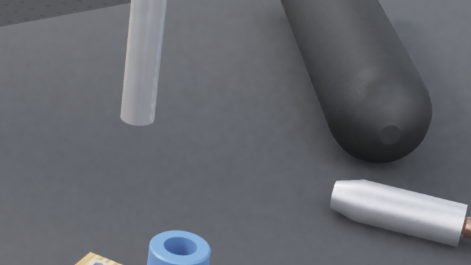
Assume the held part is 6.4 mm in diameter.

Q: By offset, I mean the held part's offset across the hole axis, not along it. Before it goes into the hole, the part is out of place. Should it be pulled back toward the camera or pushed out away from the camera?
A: Pulled back
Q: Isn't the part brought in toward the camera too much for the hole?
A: No
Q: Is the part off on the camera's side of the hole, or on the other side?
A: the other side
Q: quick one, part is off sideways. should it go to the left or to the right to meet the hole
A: to the right
